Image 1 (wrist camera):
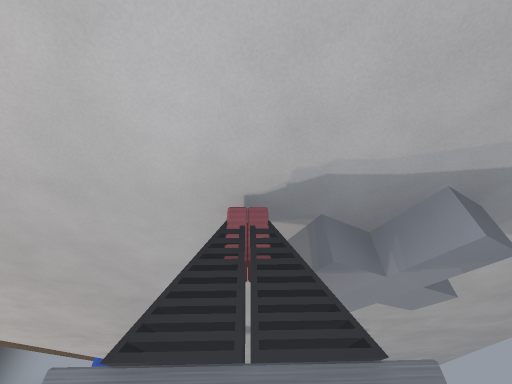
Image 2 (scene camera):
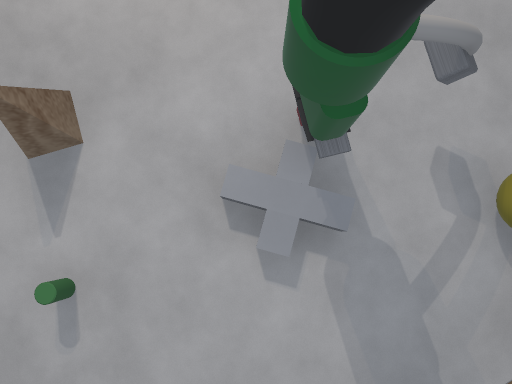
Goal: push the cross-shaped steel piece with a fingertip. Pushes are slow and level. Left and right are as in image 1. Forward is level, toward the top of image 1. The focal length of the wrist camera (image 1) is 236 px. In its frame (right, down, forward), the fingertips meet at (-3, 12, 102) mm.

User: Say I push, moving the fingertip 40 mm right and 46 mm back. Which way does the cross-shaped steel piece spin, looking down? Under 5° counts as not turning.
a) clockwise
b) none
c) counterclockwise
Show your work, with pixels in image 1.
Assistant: The push goes from (247, 220) to (319, 265).
In image 1, it goes mostly right.
The center of mass is at (373, 269). Projected to the push's height, it's at (369, 258).
The push's line passes below the center of mass.
Pushing right, below the center of mass, turns it counterclockwise.
Answer: c
